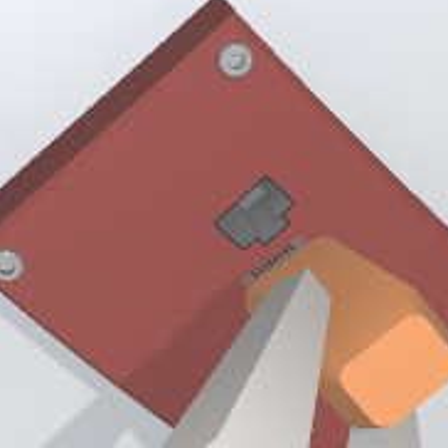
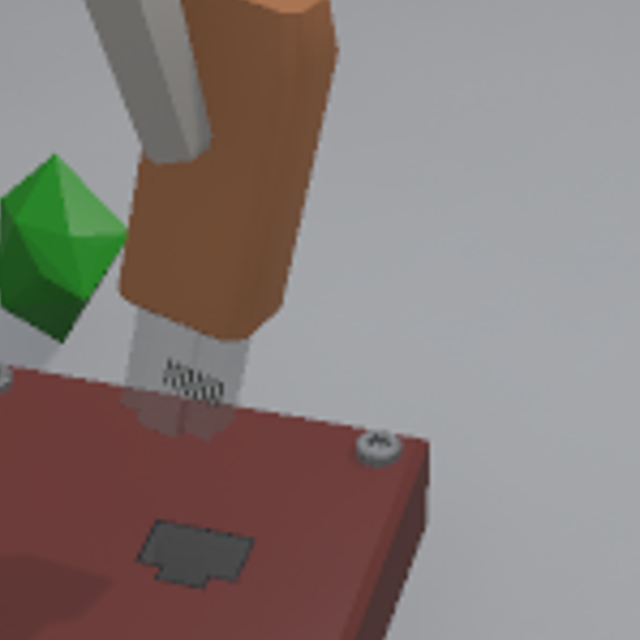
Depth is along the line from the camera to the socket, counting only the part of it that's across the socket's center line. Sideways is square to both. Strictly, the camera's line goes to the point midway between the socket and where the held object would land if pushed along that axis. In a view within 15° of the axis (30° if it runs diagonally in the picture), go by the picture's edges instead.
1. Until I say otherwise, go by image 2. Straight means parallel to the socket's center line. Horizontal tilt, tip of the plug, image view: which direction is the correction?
Right
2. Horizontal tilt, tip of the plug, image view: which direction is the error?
Left
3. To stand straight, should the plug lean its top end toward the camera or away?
toward
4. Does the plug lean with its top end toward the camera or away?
away
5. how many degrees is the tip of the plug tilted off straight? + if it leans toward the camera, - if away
+6°
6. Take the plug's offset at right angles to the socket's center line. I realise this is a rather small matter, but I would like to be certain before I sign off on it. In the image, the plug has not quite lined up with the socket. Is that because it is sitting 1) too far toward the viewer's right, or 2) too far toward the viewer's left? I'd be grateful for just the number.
2
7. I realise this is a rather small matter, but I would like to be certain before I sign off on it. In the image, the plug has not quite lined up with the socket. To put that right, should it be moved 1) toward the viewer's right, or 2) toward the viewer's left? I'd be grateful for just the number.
1
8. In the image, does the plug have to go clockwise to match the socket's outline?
No.
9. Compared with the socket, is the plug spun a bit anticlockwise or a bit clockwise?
clockwise
